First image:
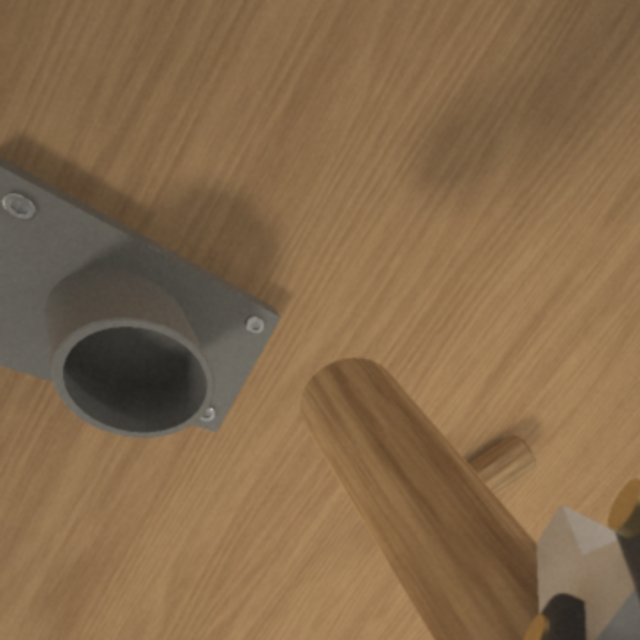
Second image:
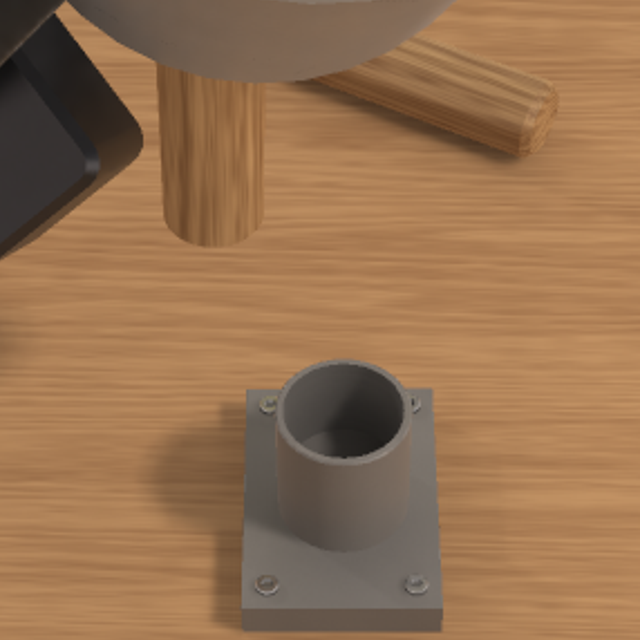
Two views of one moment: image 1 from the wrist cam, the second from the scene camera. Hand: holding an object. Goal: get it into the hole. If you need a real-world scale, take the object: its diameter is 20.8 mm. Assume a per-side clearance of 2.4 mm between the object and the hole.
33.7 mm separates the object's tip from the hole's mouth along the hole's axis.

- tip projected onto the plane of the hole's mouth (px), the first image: [297, 334]
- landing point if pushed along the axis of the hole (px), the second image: [220, 326]
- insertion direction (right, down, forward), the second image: [0.05, 0.65, 0.76]
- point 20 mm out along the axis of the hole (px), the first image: [155, 429]
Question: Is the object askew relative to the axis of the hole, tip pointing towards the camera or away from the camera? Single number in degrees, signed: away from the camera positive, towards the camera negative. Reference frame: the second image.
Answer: 0
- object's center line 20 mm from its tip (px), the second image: [212, 146]
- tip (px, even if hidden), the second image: [213, 217]
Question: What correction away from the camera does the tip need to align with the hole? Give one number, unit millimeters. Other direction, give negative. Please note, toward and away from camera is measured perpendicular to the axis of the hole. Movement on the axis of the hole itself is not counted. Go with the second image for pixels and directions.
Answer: -24.6
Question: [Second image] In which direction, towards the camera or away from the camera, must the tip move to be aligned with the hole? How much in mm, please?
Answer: 24.6 mm towards
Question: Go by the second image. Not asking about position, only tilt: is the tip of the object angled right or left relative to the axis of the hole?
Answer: left
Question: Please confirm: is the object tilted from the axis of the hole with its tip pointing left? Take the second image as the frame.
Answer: yes
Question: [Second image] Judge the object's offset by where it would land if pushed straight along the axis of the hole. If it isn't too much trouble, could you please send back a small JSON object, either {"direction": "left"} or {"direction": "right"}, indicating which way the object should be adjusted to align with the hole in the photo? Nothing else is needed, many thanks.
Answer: {"direction": "right"}
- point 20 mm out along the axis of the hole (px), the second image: [343, 347]
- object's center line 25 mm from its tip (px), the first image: [397, 467]
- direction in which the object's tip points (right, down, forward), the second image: [0.02, 0.66, 0.75]
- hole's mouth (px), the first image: [140, 383]
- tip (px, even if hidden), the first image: [348, 399]
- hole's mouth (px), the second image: [343, 410]
